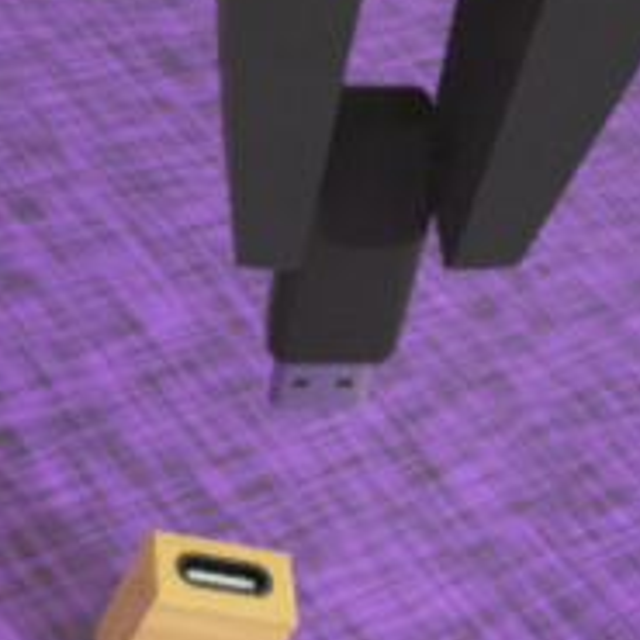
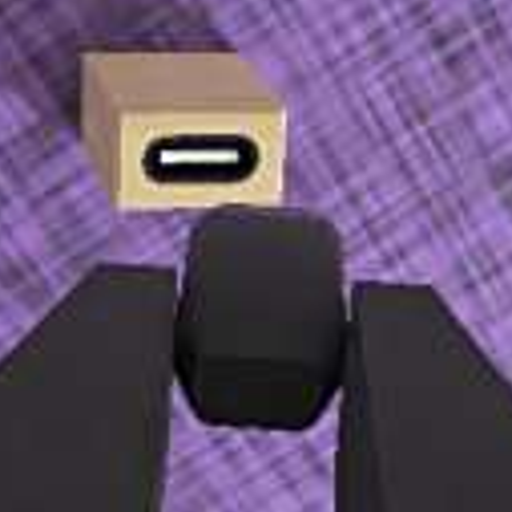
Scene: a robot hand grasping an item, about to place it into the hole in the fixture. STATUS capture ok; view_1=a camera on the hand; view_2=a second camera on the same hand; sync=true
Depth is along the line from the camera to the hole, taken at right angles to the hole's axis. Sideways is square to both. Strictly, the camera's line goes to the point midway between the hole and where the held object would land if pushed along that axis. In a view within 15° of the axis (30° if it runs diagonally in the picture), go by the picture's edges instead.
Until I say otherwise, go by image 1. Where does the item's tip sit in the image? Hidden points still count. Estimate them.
[315, 400]
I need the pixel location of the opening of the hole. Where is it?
[224, 574]
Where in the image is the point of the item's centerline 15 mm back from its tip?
[345, 262]
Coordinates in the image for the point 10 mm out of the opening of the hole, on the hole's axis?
[265, 508]
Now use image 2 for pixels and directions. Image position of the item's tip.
[266, 220]
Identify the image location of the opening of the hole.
[201, 159]
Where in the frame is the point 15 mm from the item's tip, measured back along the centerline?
[262, 300]
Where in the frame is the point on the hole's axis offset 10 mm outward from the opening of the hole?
[228, 200]
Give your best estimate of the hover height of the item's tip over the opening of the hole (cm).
2.14
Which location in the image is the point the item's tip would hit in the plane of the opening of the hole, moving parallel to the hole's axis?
[202, 130]
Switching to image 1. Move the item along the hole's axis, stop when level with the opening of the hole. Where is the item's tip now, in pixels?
[222, 553]
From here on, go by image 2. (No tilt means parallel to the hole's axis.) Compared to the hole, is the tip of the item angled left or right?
Right.
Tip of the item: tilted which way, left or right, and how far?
15° to the right
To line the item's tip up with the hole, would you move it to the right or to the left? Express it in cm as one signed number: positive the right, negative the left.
-0.02
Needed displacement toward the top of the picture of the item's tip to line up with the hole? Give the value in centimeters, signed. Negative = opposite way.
-0.26
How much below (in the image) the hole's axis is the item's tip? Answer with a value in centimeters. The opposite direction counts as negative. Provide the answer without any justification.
-0.26
